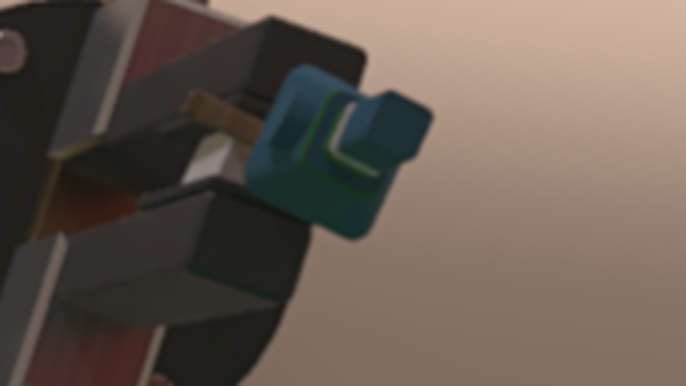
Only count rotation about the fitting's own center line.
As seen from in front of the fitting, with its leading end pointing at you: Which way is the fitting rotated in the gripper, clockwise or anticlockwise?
clockwise
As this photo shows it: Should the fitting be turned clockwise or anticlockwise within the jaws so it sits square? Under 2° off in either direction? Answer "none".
anticlockwise
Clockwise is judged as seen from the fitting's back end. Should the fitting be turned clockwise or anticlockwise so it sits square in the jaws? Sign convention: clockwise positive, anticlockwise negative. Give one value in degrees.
7
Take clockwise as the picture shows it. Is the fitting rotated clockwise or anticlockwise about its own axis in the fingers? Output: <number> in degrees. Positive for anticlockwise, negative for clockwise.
-7
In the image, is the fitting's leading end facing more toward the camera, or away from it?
toward
